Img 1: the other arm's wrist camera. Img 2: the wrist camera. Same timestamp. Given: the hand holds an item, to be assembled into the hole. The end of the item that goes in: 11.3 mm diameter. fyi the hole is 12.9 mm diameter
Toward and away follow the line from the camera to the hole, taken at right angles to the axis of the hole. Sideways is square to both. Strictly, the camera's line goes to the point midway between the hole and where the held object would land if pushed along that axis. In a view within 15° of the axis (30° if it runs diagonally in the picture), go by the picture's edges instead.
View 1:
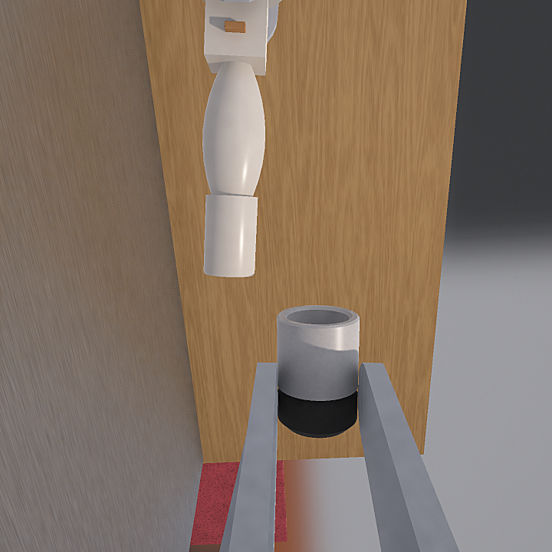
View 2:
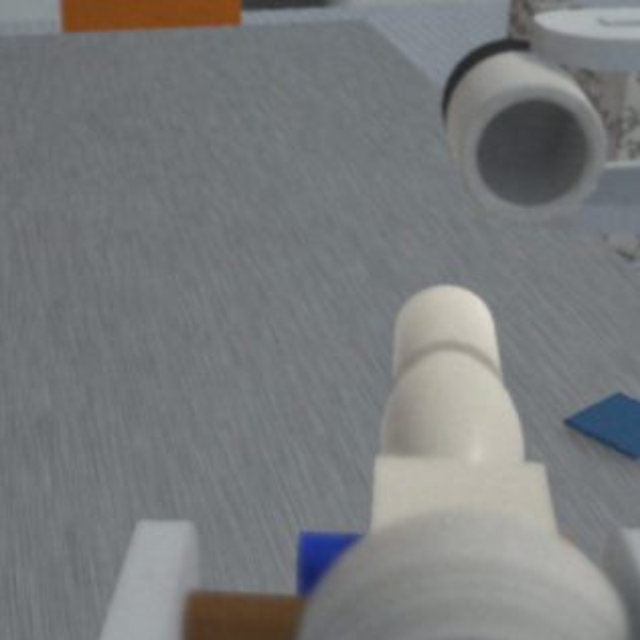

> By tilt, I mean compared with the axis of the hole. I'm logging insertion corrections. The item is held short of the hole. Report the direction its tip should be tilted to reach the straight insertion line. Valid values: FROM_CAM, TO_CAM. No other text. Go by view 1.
FROM_CAM

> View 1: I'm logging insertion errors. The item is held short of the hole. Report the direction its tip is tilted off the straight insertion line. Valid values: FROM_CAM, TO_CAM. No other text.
TO_CAM

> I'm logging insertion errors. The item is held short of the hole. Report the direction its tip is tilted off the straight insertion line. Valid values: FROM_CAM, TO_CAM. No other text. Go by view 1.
TO_CAM

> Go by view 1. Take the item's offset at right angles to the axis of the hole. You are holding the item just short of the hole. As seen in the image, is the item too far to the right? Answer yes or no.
No

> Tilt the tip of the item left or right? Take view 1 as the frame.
Right

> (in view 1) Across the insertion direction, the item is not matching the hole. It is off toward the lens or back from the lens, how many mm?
Back from the lens, 9.9 mm.

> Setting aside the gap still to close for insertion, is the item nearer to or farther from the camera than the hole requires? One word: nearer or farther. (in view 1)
farther

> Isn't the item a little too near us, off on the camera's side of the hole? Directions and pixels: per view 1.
No
